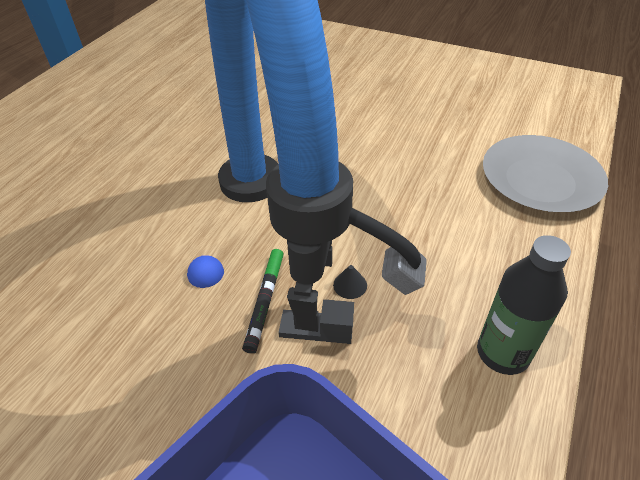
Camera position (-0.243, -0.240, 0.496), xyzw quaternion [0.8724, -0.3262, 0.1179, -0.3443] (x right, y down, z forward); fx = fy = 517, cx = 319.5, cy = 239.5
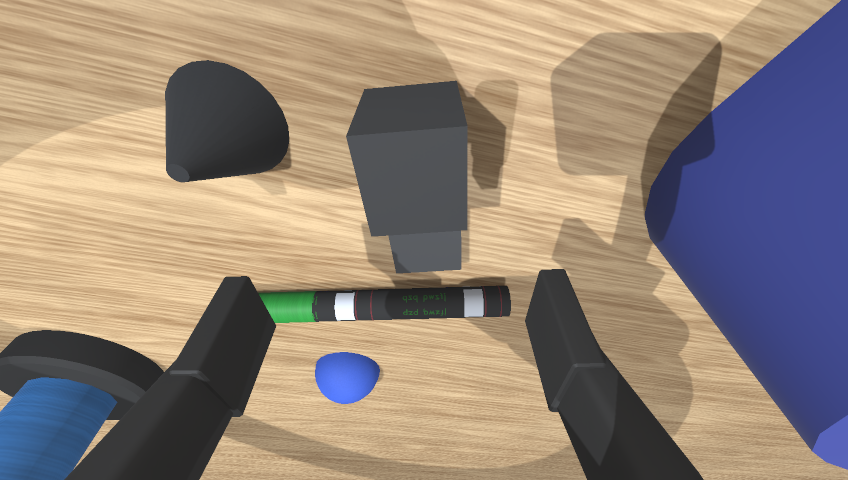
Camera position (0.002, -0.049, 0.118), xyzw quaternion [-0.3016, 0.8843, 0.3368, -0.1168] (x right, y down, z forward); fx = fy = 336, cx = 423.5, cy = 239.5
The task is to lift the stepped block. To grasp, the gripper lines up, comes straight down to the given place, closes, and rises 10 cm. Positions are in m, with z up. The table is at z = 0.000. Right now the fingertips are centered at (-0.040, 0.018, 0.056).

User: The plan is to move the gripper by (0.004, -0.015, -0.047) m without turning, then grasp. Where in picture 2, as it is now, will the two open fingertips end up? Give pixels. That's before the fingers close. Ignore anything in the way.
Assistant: (312, 176) and (522, 170)

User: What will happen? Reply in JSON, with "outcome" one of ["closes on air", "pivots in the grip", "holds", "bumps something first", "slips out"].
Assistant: {"outcome": "holds"}
